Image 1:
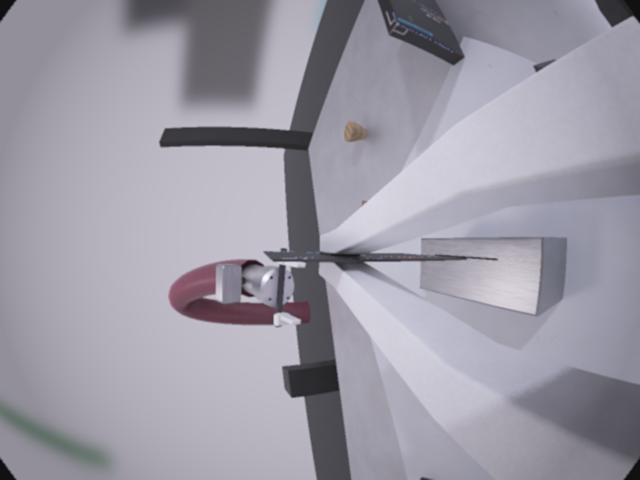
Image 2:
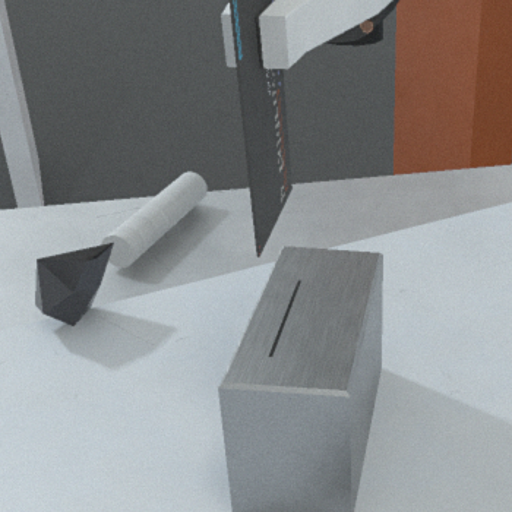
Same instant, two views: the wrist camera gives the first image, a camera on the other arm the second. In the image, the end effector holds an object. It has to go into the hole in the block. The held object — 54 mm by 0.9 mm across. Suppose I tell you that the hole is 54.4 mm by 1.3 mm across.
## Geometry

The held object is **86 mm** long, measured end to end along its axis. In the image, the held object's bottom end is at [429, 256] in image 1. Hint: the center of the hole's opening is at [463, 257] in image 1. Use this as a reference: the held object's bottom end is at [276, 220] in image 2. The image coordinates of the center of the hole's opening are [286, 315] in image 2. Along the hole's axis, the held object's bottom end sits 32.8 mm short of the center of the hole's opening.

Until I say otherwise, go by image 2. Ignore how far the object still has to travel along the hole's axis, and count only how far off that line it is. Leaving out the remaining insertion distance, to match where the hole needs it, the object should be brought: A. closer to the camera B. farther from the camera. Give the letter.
A
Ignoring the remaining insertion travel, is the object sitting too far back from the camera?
Yes.
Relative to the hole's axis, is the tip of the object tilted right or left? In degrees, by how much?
Right, 2°
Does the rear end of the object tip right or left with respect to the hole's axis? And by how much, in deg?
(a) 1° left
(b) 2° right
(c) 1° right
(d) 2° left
d
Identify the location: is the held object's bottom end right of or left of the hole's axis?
Left
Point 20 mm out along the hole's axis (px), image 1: [442, 258]
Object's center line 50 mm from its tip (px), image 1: [347, 256]
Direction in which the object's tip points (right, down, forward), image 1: [0.96, 0.03, 0.28]
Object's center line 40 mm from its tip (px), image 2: [264, 91]
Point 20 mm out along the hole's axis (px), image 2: [282, 261]
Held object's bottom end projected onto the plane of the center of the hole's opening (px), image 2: [281, 312]
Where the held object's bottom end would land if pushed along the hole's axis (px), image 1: [465, 254]
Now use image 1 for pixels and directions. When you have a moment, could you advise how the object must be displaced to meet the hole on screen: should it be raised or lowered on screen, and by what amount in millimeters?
Lowered, 2 mm
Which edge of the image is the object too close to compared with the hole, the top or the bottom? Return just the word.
top
